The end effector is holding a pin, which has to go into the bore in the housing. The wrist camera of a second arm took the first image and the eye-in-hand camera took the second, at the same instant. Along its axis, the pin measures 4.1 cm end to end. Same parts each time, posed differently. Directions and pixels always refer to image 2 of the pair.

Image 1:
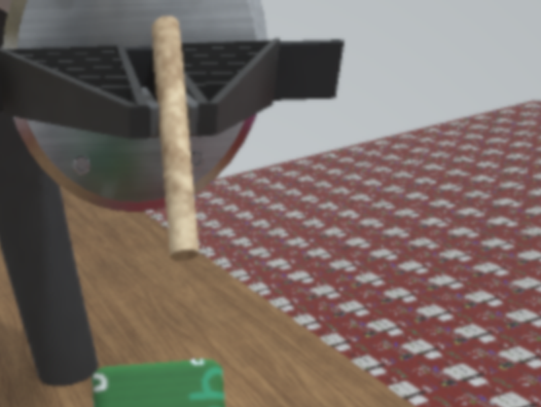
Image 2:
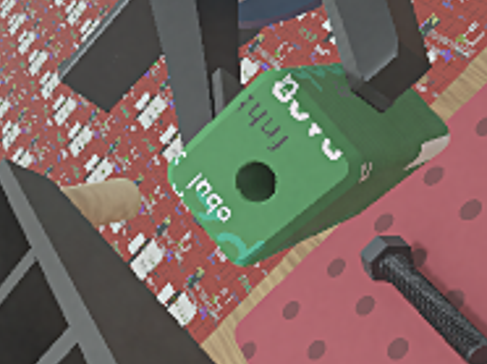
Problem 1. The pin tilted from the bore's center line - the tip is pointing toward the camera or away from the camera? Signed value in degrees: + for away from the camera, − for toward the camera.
0.0
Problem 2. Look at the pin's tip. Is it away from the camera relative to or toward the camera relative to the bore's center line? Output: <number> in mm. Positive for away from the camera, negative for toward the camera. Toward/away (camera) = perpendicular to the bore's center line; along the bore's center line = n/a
6.9
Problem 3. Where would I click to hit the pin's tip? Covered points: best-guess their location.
[122, 199]
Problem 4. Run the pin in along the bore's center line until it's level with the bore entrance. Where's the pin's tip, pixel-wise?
[200, 178]

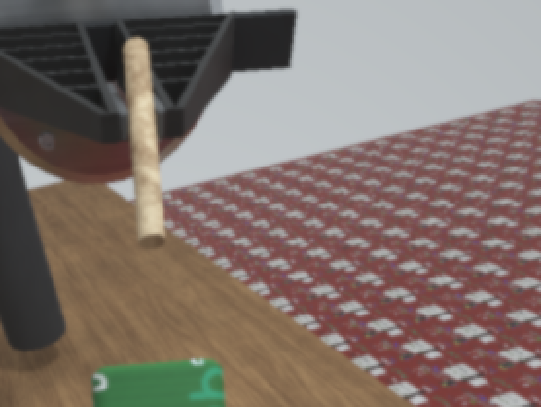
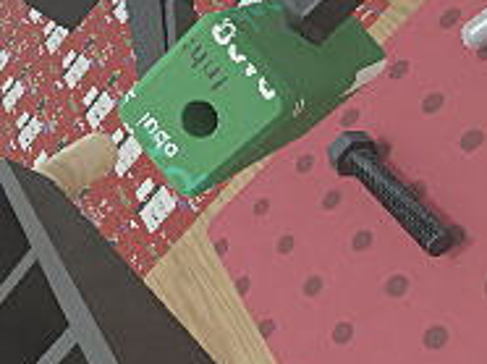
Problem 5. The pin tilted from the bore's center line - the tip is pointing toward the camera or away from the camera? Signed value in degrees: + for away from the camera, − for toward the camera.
2.9
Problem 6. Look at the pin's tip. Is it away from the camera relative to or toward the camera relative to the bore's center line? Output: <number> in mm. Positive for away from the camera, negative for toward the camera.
0.4
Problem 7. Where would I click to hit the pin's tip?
[99, 152]
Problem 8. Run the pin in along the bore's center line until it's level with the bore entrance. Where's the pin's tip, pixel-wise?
[193, 113]

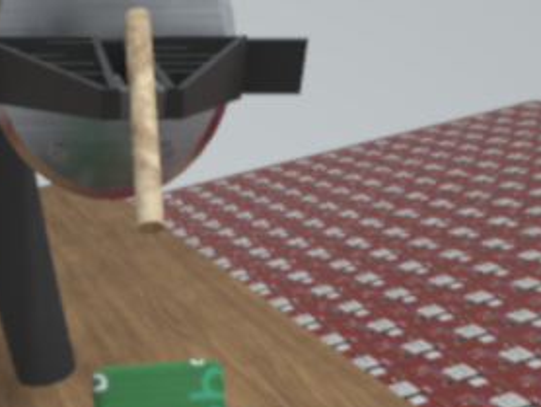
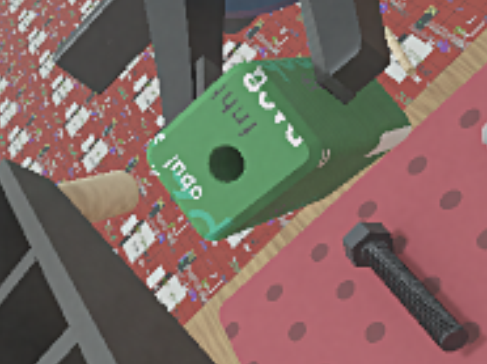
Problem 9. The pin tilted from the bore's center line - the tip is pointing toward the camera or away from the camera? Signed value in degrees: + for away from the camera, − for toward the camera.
0.0
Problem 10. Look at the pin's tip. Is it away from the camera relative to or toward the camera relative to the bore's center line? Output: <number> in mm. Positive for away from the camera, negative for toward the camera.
0.0
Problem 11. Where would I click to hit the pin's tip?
[120, 192]
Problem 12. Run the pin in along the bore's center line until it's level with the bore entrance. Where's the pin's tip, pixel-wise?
[226, 164]

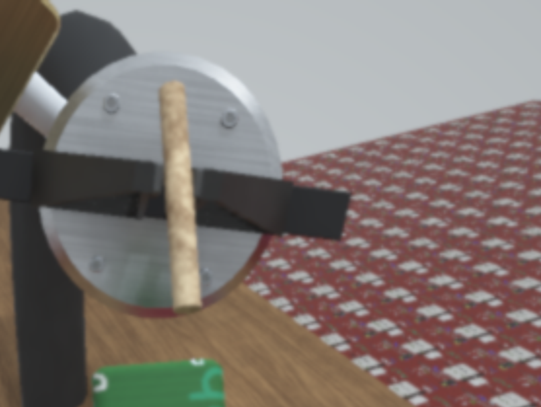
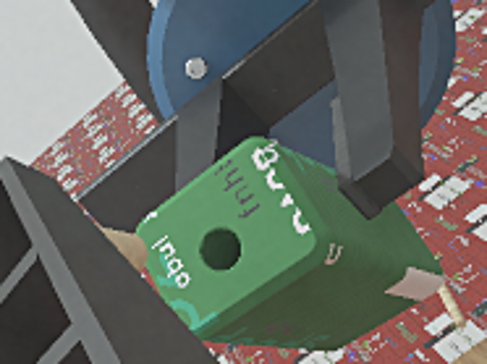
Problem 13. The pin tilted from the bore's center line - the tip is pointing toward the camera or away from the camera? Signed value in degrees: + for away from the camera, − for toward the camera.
0.0
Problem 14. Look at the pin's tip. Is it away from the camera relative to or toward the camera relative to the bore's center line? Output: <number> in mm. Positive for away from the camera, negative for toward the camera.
4.7
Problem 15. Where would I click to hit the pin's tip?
[128, 255]
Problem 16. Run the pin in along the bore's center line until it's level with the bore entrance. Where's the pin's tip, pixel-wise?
[180, 265]

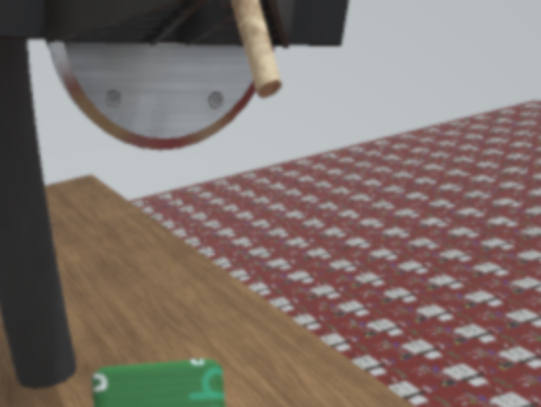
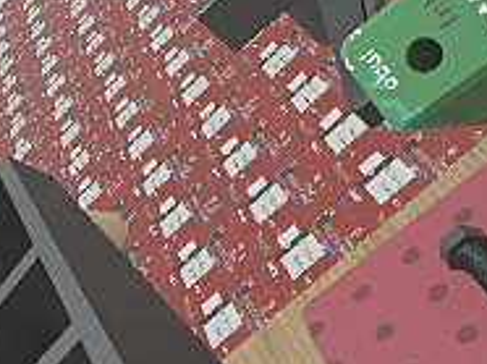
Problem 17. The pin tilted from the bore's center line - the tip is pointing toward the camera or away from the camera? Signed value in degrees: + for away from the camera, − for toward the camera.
7.7
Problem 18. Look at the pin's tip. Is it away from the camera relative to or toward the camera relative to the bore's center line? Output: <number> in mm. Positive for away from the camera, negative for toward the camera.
16.3
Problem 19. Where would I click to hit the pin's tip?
[106, 233]
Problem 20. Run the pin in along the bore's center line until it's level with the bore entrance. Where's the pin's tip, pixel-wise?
[318, 195]

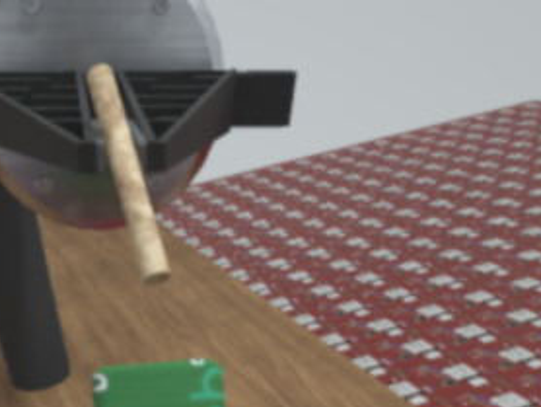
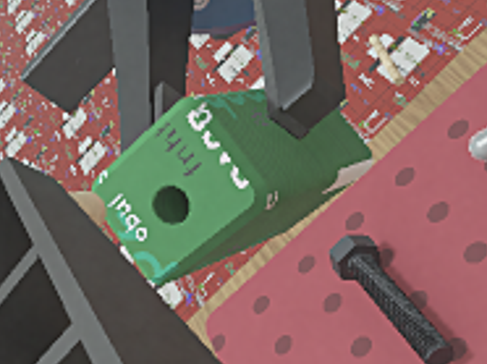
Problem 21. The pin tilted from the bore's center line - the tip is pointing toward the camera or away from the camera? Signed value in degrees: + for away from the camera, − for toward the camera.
11.2
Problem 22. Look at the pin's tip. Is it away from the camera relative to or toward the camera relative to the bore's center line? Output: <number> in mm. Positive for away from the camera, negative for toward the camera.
1.3
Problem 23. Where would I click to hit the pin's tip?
[86, 211]
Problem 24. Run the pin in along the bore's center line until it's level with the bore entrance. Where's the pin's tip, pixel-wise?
[157, 192]
